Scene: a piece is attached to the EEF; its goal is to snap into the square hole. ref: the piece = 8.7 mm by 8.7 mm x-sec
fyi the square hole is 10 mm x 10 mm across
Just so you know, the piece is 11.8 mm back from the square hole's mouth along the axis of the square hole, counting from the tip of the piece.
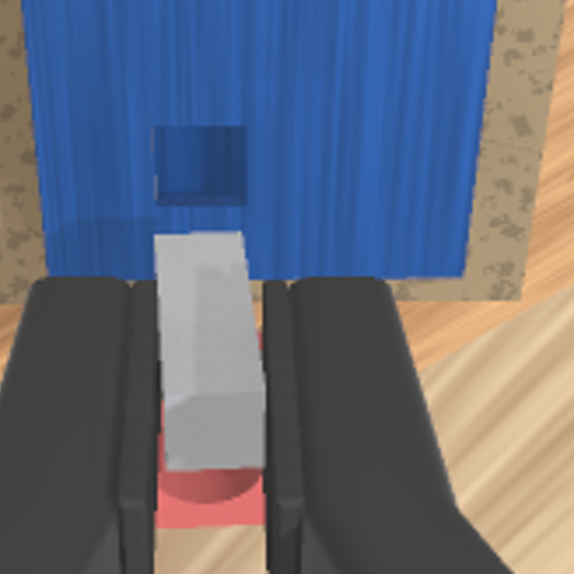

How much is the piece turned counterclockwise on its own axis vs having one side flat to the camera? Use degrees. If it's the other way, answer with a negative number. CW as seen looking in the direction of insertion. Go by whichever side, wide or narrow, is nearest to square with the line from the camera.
-5
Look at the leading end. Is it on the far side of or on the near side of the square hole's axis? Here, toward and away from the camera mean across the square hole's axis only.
far side
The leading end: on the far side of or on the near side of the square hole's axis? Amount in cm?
far side, 0.5 cm
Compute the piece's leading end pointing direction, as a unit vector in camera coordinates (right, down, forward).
[-0.07, -0.57, 0.82]
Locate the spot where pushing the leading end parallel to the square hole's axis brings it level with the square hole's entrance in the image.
(199, 206)
